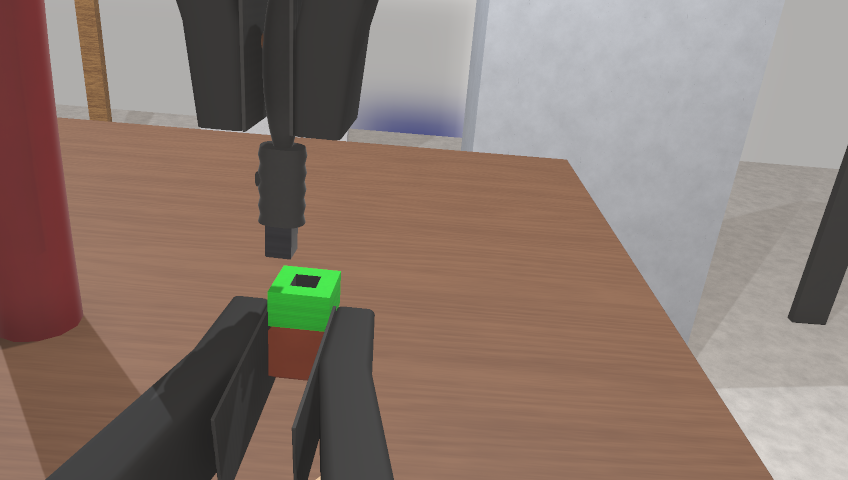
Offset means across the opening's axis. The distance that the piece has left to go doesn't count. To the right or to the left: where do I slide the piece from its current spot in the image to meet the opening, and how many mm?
To the right, 6 mm
